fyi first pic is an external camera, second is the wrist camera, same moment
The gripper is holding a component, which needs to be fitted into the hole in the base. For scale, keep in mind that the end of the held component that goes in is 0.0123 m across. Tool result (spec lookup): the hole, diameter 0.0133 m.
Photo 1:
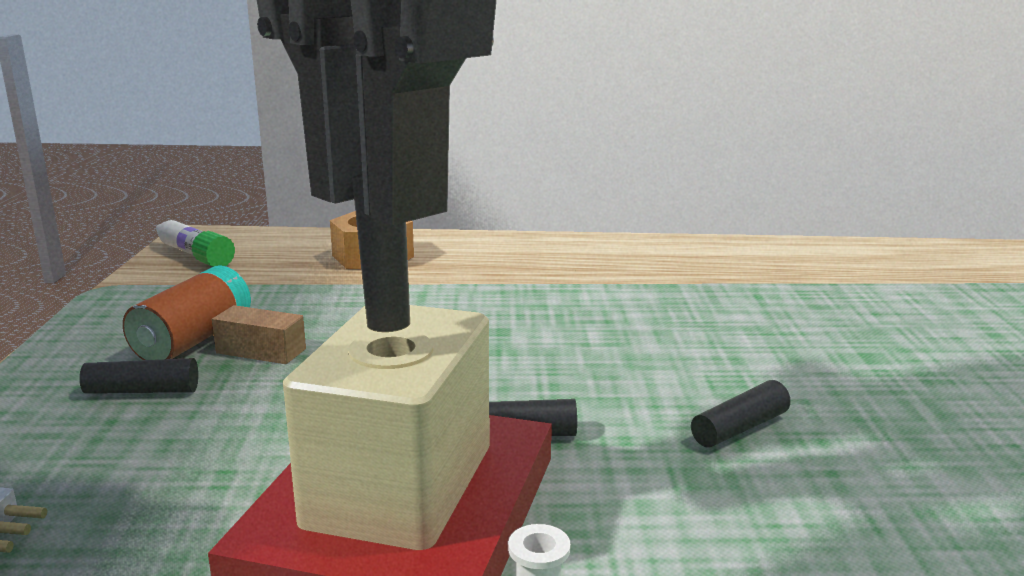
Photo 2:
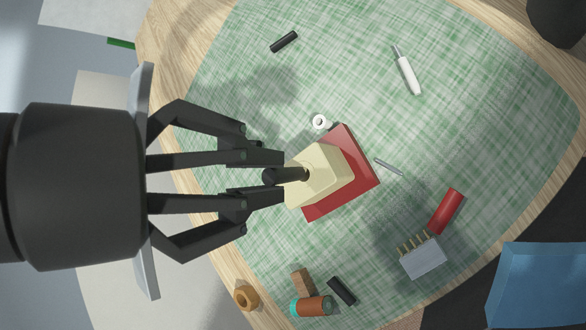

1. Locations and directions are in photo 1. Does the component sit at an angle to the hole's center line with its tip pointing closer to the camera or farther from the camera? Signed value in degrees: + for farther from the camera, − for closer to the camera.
-2
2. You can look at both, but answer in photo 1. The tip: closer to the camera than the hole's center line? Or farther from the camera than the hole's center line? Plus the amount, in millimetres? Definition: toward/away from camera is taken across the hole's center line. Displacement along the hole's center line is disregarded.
Closer, 1.6 mm
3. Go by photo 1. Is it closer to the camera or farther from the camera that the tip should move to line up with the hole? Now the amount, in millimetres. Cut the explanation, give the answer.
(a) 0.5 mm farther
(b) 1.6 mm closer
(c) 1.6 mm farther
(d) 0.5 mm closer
c
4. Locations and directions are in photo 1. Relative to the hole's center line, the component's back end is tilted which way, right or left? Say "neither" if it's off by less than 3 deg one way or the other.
neither
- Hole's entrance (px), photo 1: (391, 346)
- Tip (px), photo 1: (388, 324)
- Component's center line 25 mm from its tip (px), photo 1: (382, 234)
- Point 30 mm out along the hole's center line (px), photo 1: (385, 242)
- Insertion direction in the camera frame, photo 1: [-0.01, 0.93, 0.38]
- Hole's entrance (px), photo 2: (303, 174)
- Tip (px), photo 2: (299, 173)
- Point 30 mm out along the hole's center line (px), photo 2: (282, 175)
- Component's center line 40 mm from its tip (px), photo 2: (268, 177)
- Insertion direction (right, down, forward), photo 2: [0.58, 0.00, 0.82]
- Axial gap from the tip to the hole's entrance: 7.5 mm
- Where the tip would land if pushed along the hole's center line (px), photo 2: (304, 173)
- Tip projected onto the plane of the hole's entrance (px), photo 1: (390, 349)
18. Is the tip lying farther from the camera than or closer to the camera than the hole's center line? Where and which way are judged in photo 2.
Closer
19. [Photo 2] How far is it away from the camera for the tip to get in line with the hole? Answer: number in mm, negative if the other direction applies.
1.2
